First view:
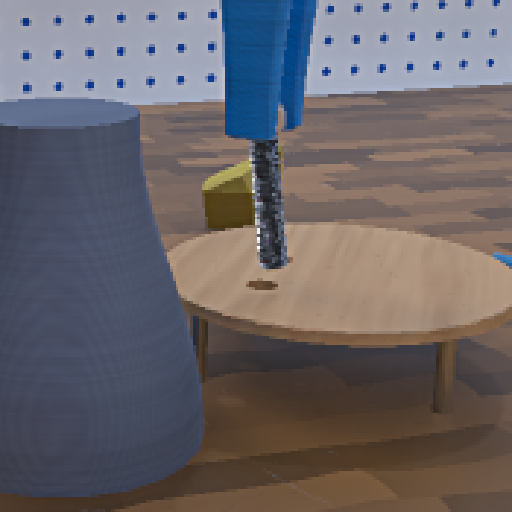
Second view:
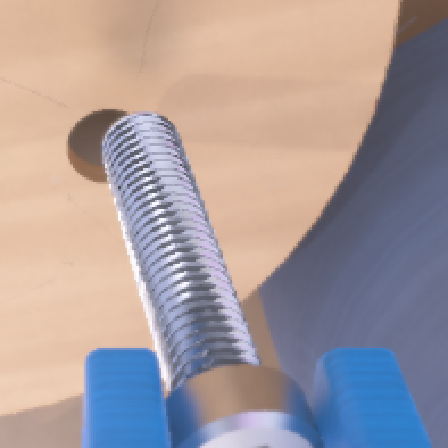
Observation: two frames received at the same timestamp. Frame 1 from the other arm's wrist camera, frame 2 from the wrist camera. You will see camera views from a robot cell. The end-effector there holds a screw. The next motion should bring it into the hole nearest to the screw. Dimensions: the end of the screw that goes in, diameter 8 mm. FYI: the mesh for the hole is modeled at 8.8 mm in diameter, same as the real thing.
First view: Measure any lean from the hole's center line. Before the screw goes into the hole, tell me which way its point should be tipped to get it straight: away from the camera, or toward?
Toward

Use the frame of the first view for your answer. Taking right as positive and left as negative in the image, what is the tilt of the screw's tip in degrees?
7°

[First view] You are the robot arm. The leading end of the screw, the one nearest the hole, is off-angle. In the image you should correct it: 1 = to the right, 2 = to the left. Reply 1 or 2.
2

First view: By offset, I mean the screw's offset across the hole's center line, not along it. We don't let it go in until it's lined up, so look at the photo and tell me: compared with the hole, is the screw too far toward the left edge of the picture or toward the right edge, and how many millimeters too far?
Toward the right edge, 3 mm

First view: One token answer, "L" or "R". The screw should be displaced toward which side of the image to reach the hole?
L

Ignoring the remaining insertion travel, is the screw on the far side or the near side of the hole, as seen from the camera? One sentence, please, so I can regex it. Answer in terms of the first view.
It is on the near side.

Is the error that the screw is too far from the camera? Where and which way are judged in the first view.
No
